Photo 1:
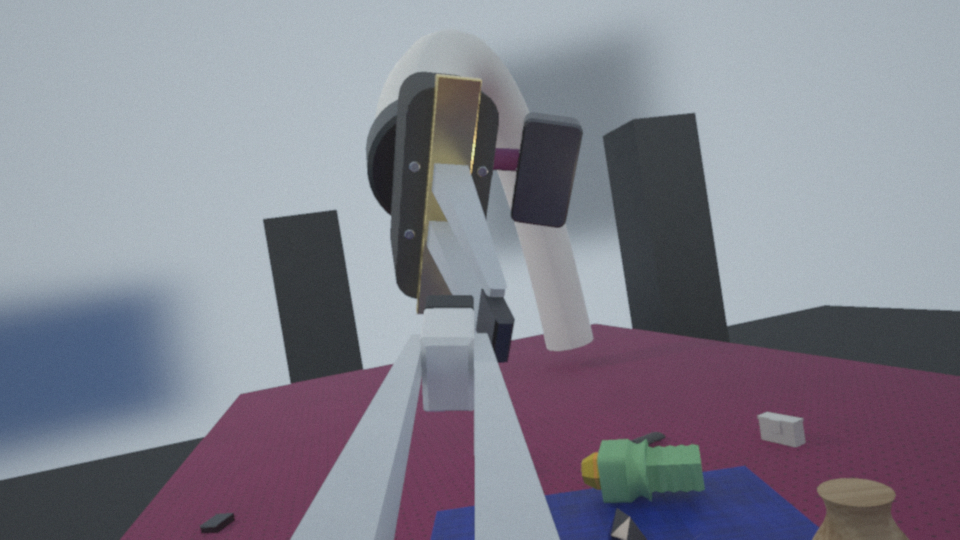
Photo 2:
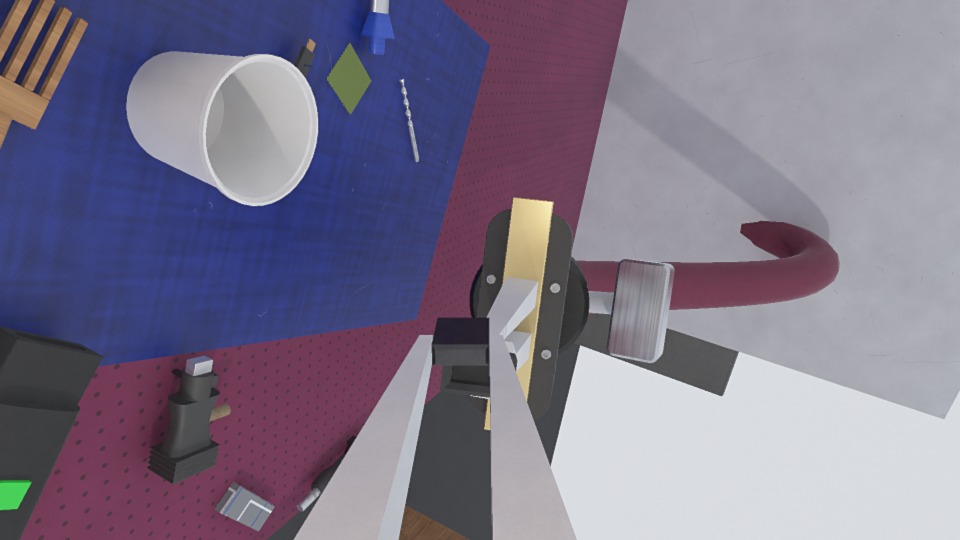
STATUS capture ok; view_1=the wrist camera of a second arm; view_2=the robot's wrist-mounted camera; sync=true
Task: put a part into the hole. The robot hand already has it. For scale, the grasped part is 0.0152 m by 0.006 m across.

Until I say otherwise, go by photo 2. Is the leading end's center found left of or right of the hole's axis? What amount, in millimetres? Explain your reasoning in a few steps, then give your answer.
Leading end at (463,325), hole at (478,375)
Gap along the axis ≈ 2.7 mm
Pushed straight in, it lands at (463,324)
Its miss has a component of 14.6 px left
Scale that way ≈ 3.31 px/mm
Offset = 14.6 / 3.31 = 4.4 mm
Final answer: Left, 4.4 mm

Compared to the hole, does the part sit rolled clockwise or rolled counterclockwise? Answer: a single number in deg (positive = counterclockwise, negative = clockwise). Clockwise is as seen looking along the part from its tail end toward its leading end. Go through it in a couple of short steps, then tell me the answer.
Across its leading end, its midline runs from (441,325) to (485,325)
Matched to the hole, that would run from (441,323) to (485,328)
So it's rolled about 7° counterclockwise
Final answer: 7

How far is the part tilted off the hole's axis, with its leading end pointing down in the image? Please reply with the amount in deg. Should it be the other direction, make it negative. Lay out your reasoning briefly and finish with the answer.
Leading end at (463,325)
20 mm back along its center line: (460,353)
If it were straight, that would be at (461,339)
The difference has a component of 14.5 px down in the image
At about 3.74 px/mm, that's 14.5 / 3.74 = 3.9 mm
Its tail end leans asin(3.9 / 20) = 11° that way, so its leading end points up in the image
Final answer: -11

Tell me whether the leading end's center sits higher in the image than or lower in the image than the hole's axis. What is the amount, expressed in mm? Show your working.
Leading end at (463,325), hole at (478,375)
Gap along the axis ≈ 2.7 mm
Pushed straight in, it lands at (463,324)
Its miss has a component of 50.8 px up in the image
Scale that way ≈ 3.26 px/mm
Offset = 50.8 / 3.26 = 15.6 mm
Final answer: Higher, 15.6 mm

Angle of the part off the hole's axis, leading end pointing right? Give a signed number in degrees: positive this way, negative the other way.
0
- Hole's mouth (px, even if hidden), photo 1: (450,329)
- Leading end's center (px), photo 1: (502,343)
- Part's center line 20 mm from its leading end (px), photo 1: (487,310)
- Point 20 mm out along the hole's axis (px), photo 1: (452,297)
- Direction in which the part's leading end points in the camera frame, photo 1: [0.21, 0.43, -0.88]
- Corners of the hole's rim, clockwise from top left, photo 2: (452,359), (507,366), (504,390), (450,383)
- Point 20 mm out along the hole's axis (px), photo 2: (478,394)
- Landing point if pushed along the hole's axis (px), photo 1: (502,347)
